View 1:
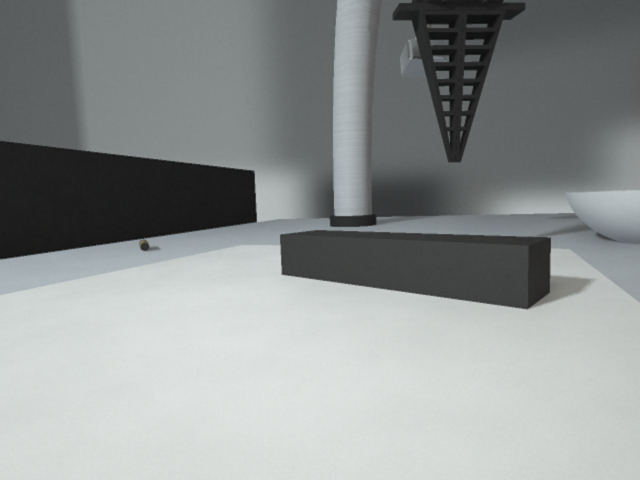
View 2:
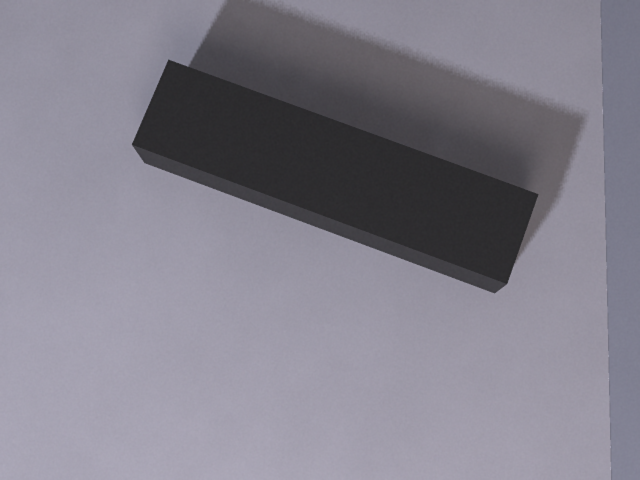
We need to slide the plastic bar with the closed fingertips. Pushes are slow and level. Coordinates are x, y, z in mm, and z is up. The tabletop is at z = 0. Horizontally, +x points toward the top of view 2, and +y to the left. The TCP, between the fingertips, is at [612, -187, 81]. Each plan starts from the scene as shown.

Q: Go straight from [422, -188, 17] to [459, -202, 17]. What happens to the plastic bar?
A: It slides, and turns counterclockwise by about 15° (seen from above).

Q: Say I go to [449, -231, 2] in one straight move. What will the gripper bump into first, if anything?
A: The plastic bar

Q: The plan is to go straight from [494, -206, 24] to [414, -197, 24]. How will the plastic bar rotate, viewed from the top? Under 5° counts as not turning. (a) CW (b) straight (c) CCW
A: a

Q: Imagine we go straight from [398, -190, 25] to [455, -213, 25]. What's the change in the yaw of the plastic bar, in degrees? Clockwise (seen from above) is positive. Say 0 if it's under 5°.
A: -15

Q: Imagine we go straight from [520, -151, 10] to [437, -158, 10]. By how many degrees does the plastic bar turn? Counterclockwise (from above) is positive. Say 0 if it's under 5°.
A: 39

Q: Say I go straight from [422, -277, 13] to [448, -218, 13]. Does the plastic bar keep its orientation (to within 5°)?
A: Yes

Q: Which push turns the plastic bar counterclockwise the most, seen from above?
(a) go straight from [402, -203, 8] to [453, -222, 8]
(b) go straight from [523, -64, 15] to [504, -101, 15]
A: (a)

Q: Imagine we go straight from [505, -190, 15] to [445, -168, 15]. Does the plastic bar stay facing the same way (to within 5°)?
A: No

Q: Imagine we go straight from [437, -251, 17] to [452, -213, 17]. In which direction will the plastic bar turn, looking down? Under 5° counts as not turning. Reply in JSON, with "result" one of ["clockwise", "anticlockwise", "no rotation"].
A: {"result": "no rotation"}

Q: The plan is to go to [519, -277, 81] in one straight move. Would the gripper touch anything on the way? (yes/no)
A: no

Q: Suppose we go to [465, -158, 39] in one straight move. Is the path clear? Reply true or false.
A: true

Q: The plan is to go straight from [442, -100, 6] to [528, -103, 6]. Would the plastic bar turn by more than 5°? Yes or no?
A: Yes

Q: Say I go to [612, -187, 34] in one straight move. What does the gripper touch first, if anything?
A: Nothing
